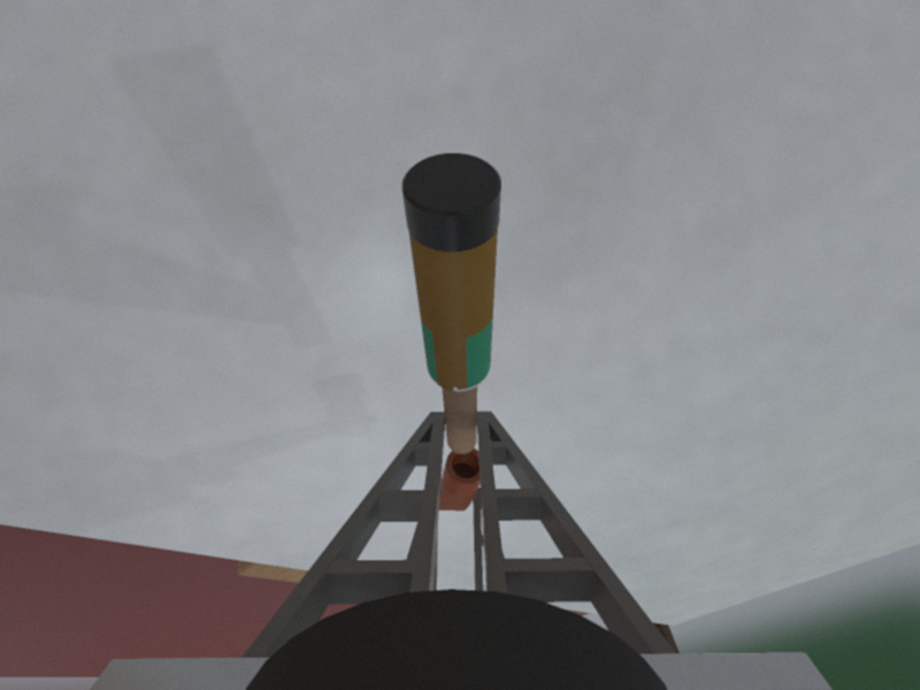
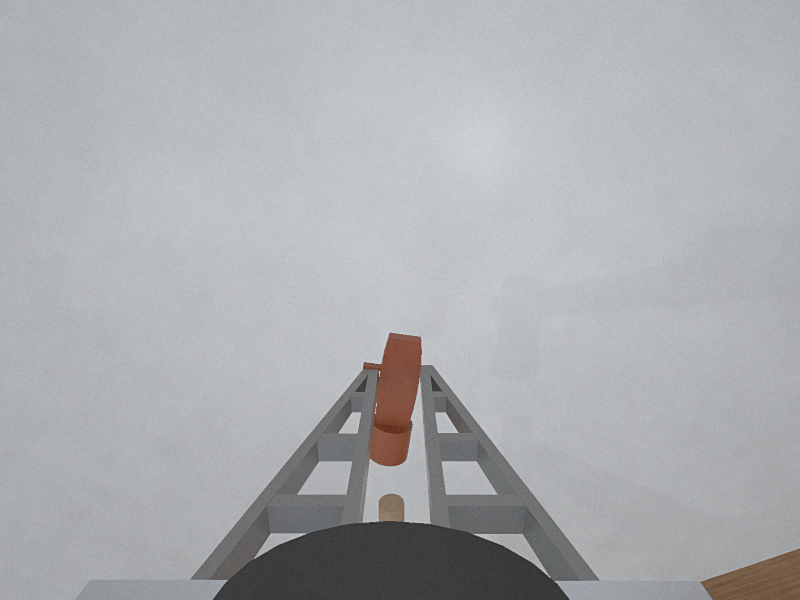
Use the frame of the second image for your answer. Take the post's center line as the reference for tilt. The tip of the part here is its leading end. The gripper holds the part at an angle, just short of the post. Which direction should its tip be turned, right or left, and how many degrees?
Right, 9 degrees

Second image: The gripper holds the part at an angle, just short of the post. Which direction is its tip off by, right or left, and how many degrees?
Left, 9 degrees

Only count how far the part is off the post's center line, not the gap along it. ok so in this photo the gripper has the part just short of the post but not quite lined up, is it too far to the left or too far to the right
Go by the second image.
too far to the left
